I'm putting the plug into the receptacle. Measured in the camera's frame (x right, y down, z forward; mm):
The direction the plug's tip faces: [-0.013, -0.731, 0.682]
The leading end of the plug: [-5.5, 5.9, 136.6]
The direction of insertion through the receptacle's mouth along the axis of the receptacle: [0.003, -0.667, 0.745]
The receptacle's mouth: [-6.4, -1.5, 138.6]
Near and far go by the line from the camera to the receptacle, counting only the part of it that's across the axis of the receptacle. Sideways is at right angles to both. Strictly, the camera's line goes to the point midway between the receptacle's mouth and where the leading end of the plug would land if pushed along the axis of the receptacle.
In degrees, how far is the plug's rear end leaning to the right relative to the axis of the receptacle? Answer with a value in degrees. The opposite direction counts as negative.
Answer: +1
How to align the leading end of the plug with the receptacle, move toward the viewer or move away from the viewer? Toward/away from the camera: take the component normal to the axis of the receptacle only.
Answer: Toward
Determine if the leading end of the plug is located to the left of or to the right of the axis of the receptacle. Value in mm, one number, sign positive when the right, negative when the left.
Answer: +1.2
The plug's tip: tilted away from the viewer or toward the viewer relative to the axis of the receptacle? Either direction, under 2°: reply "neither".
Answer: Toward
